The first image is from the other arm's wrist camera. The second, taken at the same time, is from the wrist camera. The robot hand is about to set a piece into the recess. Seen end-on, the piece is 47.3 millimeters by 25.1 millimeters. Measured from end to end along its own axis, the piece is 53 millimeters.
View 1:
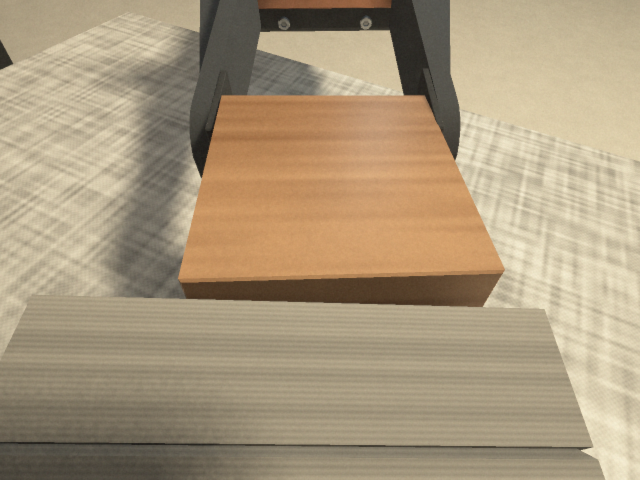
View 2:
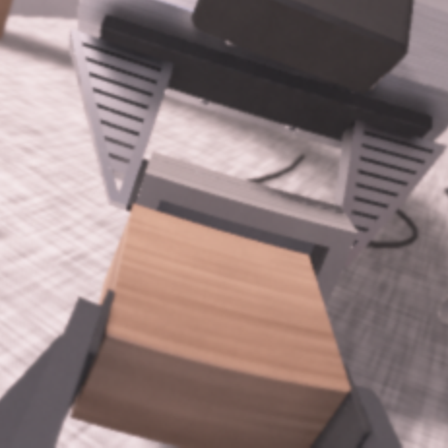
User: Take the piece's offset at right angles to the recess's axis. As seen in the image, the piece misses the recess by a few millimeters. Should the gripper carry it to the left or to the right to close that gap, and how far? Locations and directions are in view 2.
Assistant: To the right, 7 mm
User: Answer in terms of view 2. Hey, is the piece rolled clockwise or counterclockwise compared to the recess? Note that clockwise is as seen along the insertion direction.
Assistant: Clockwise
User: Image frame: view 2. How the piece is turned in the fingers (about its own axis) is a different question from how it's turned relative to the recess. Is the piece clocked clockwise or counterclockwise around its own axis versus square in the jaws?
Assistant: Counterclockwise
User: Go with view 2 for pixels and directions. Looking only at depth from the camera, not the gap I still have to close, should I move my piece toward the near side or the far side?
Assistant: Toward the far side.
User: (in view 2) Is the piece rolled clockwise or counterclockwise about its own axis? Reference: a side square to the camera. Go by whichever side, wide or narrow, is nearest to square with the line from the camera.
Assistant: Clockwise
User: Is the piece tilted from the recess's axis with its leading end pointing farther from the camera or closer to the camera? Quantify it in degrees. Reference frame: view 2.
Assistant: Closer, 7°
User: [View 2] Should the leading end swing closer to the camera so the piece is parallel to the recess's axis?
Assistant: No
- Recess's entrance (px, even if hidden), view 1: [296, 356]
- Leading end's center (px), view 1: [340, 321]
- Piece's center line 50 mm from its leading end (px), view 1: [323, 147]
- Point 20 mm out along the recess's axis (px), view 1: [300, 250]
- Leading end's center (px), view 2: [205, 269]
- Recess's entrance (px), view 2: [230, 266]
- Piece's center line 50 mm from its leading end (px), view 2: [208, 402]
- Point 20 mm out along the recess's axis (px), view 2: [234, 300]
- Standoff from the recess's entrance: 6 mm
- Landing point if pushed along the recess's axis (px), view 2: [205, 260]
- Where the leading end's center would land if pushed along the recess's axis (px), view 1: [341, 357]
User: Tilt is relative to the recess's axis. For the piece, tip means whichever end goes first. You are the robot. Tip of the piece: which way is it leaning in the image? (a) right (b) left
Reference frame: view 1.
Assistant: a
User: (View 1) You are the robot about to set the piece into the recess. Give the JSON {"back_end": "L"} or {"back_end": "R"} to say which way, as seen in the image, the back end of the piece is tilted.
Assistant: {"back_end": "L"}
